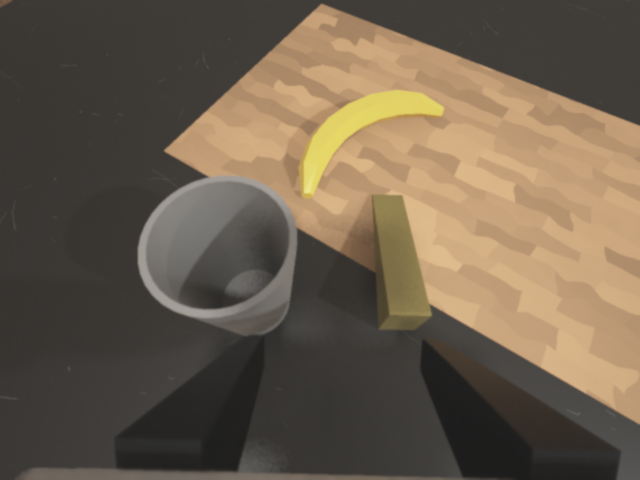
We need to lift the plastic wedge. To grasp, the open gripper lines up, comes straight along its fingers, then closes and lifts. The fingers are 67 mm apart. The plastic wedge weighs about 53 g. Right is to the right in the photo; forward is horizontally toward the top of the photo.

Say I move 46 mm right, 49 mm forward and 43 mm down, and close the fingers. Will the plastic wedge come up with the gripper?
No

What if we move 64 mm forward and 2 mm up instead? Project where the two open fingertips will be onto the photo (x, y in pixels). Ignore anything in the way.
(272, 218) and (405, 221)

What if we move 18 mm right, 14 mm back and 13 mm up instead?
(303, 382) and (482, 386)

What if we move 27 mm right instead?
(328, 350) and (484, 353)

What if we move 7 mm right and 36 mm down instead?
(286, 359) and (414, 363)

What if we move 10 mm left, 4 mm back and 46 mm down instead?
(257, 369) and (380, 372)

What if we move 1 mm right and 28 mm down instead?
(274, 358) and (408, 361)

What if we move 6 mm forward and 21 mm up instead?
(257, 325) and (434, 330)
